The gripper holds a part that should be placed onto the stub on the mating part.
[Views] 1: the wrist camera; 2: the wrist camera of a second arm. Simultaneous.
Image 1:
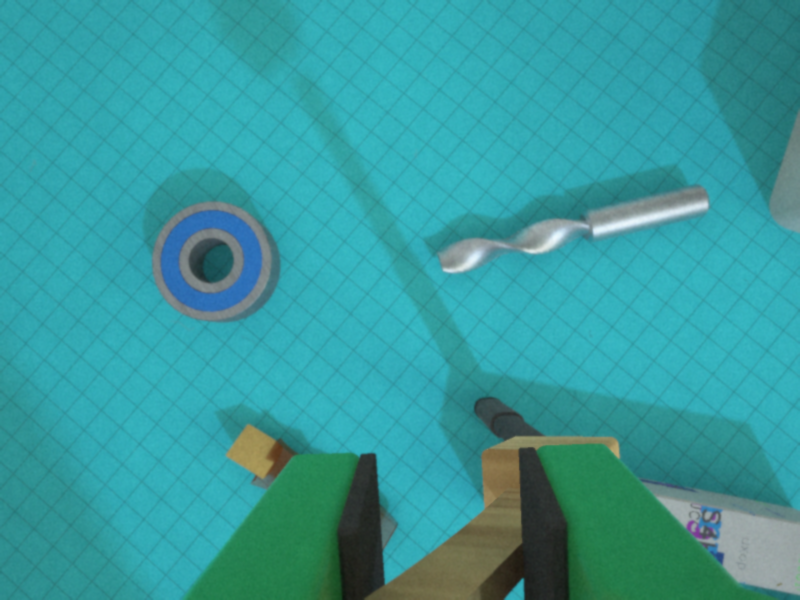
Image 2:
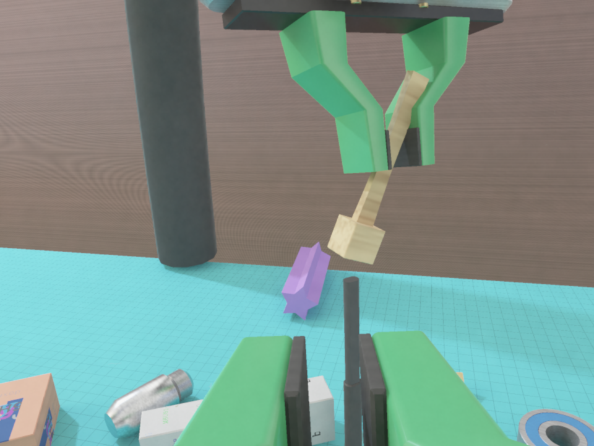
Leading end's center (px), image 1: (566, 483)
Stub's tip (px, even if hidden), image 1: (552, 463)
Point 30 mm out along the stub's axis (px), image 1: (600, 505)
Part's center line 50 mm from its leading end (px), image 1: (455, 585)
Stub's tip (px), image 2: (351, 279)
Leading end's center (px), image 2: (349, 255)
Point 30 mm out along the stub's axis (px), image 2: (350, 217)
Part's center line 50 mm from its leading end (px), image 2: (389, 150)
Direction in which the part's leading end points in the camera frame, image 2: [-0.33, 0.93, 0.14]
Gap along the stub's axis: 11.3 mm
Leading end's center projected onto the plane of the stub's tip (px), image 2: (350, 278)
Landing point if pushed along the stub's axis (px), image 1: (551, 469)
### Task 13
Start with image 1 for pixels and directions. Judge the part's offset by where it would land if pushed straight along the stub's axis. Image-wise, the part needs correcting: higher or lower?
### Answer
Higher
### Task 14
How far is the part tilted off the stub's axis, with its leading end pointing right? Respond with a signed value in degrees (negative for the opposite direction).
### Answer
24
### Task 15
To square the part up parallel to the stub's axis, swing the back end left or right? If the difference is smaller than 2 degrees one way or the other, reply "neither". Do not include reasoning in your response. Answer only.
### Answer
Right
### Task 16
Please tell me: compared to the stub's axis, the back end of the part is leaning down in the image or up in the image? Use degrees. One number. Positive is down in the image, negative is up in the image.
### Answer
0
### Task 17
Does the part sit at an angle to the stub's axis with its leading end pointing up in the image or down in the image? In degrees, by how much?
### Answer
0 degrees
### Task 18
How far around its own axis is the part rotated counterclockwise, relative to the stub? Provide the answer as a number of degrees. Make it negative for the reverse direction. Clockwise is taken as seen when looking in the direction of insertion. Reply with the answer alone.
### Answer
0
